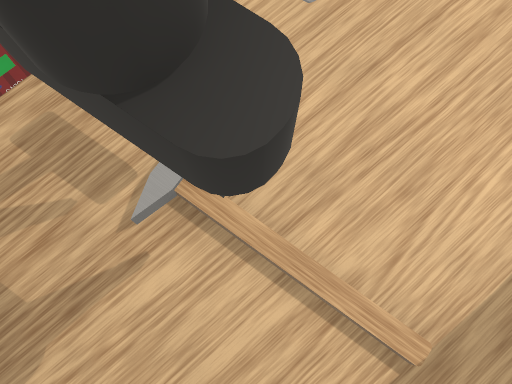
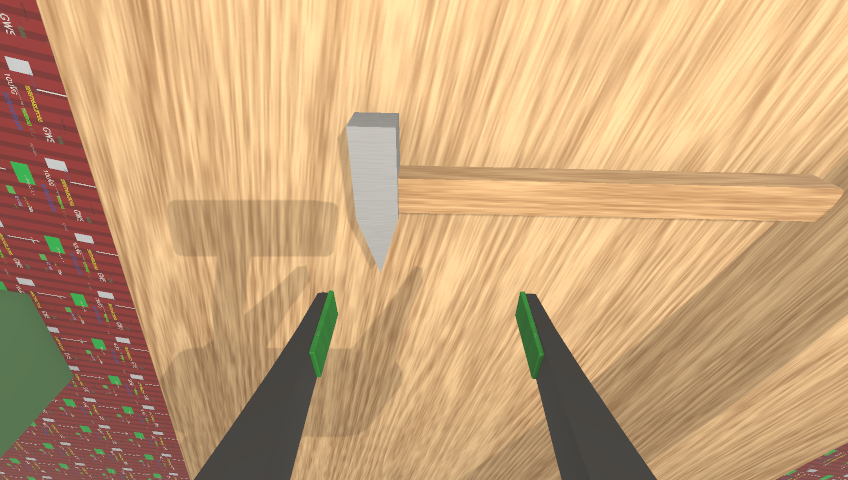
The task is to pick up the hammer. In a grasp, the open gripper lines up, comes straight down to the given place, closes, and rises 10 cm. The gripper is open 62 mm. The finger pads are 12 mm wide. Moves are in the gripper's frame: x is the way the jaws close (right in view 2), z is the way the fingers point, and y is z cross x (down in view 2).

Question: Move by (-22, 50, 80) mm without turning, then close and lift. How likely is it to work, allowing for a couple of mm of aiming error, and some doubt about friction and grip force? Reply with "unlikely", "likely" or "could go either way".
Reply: could go either way

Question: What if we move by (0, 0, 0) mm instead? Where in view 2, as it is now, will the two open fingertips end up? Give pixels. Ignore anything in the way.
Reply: (335, 301) and (517, 302)

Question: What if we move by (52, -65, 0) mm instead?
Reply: (515, 108) and (780, 109)
